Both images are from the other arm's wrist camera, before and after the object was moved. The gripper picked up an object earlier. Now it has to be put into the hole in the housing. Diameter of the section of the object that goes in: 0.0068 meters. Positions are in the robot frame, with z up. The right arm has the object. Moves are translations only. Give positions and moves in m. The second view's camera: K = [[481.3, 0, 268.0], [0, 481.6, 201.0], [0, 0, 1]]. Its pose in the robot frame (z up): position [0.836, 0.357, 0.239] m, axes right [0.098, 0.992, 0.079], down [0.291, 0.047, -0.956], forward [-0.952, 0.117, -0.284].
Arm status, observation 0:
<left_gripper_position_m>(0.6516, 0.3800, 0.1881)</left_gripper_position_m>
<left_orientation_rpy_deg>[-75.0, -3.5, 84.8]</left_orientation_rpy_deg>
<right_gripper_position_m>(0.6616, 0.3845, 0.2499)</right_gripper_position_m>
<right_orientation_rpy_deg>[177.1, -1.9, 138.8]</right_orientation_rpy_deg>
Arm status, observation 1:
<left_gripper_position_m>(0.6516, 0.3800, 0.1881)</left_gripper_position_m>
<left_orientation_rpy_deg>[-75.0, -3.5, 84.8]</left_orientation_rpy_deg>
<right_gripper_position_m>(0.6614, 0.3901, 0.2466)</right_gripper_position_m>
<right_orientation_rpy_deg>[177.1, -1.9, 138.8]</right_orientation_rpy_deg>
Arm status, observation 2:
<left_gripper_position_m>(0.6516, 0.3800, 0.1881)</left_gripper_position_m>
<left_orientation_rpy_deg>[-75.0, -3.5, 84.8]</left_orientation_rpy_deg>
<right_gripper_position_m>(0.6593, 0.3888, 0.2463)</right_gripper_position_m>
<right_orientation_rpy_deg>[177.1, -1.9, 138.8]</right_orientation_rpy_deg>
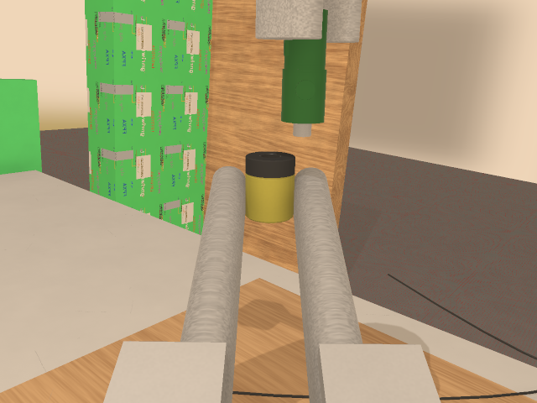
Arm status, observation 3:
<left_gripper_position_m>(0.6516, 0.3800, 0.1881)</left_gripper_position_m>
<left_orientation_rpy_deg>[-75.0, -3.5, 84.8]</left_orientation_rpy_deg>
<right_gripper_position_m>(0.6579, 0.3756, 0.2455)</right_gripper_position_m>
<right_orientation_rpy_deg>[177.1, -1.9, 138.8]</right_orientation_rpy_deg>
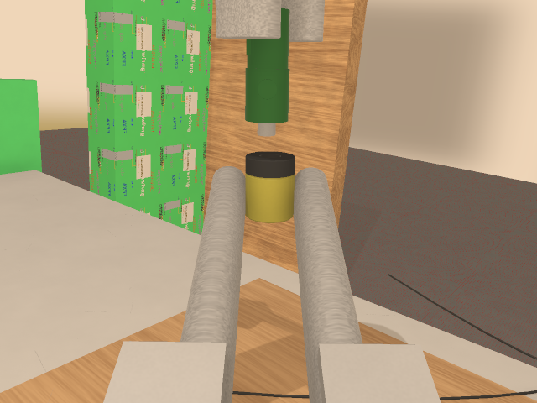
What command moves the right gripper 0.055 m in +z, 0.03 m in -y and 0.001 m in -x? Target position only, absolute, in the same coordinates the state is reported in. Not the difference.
(0.6569, 0.3456, 0.3005)
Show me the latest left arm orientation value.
[-75.0, -3.5, 84.8]
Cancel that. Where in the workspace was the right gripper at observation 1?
(0.6614, 0.3901, 0.2466)
